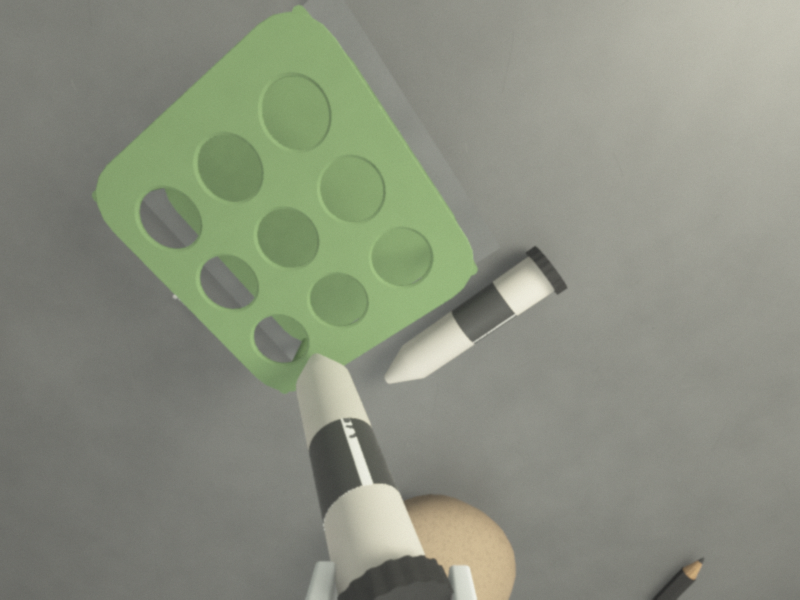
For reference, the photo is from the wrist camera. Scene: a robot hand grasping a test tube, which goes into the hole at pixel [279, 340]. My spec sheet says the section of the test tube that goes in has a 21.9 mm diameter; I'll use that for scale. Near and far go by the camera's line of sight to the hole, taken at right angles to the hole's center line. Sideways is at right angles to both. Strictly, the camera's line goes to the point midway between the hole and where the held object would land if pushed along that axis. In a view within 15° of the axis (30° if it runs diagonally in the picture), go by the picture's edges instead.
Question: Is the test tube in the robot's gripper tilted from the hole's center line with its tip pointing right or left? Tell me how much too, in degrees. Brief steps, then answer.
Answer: Tip at (315, 358)
50 mm back along its center line: (339, 436)
If it were straight, that would be at (285, 437)
The difference has a component of 48.8 px right
At about 3.0 px/mm, that's 48.8 / 3.0 = 16.3 mm
Its rear end leans asin(16.3 / 50) = 19° that way, so its tip points left
So: left, 19 degrees
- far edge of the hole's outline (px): (270, 361)
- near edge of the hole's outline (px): (290, 319)
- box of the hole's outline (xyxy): [252, 316, 307, 364]
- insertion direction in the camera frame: [0.01, -0.38, 0.92]
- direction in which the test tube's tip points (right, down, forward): [-0.34, -0.40, 0.85]
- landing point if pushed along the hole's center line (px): (317, 354)
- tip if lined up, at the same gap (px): (277, 344)
